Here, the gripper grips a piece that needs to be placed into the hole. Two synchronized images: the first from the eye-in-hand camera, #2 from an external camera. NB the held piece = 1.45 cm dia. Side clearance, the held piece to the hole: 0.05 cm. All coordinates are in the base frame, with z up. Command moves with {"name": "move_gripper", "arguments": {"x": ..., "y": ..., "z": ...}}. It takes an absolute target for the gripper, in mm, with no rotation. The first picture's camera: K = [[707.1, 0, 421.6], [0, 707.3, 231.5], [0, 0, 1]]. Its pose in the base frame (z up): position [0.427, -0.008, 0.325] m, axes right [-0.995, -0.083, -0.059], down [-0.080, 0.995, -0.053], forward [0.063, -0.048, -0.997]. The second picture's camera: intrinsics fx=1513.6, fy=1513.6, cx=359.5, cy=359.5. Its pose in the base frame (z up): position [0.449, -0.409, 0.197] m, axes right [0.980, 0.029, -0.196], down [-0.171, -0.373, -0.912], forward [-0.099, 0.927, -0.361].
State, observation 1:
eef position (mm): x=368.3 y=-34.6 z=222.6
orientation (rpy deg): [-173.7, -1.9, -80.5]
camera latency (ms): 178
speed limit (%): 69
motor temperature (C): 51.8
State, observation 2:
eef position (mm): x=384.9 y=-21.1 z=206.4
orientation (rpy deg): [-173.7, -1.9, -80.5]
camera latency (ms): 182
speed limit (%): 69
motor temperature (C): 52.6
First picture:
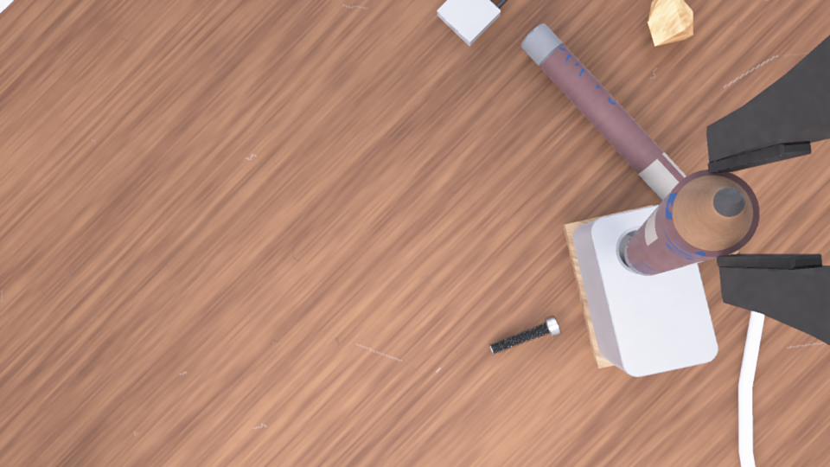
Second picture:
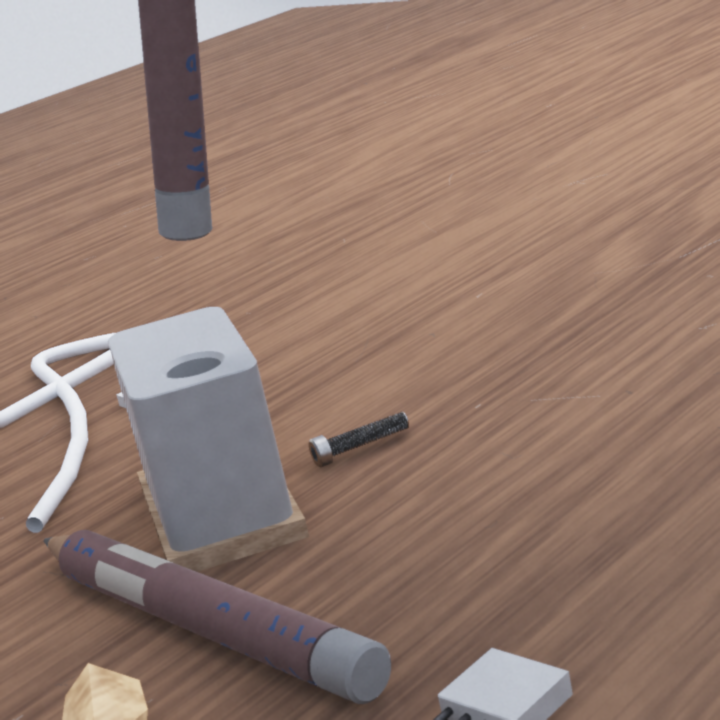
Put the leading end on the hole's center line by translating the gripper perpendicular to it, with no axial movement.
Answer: {"name": "move_gripper", "arguments": {"x": 378.3, "y": -23.9, "z": 206.4}}
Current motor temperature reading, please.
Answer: 52.6 C
